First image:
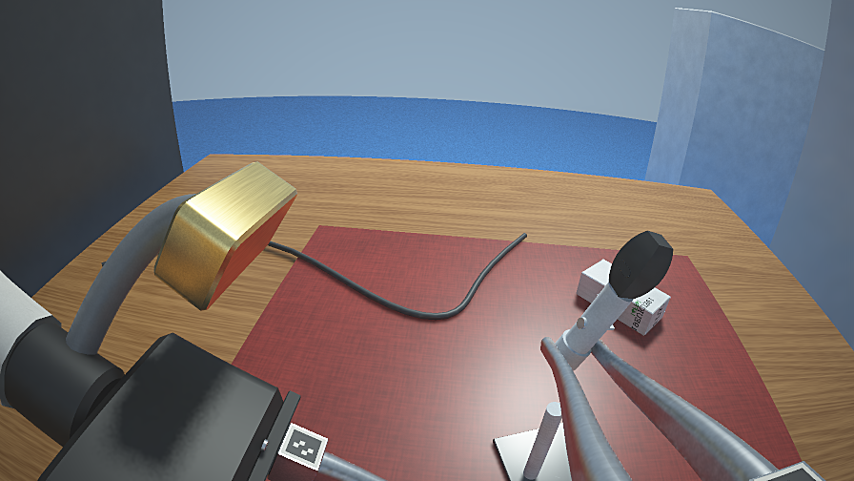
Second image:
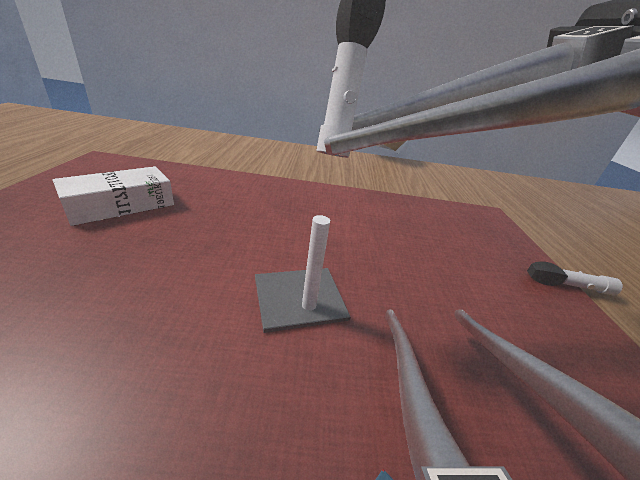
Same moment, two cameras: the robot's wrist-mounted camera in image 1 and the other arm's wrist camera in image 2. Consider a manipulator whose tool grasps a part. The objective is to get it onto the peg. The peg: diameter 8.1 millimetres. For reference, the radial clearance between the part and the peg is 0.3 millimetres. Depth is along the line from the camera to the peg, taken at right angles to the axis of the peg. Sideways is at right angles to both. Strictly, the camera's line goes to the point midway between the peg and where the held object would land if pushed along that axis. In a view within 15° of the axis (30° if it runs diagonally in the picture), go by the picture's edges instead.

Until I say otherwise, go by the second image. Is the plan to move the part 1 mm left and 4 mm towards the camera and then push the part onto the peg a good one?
No. That move goes the wrong way. Swing the part's tail end 3° left and 20° towards the camera, pivoting on its leading end. Shift the part 1 mm left and 4 mm away from the camera. Then slide it straight on.
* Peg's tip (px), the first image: (555, 409)
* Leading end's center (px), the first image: (563, 358)
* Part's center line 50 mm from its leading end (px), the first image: (643, 262)
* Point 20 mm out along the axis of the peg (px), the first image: (566, 378)
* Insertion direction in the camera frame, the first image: [-0.03, 0.86, 0.50]
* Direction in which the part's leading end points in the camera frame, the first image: [-0.36, 0.75, 0.55]
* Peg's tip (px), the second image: (321, 219)
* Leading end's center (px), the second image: (332, 154)
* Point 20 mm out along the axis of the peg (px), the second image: (327, 178)
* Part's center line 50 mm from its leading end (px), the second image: (360, 8)
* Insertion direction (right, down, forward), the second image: [-0.13, 0.82, 0.55]
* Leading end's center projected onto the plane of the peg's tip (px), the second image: (322, 224)
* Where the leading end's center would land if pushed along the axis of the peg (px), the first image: (546, 409)
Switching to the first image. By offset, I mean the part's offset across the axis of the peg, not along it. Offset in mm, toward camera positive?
2 mm
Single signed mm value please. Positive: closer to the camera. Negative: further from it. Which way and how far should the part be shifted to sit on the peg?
-2
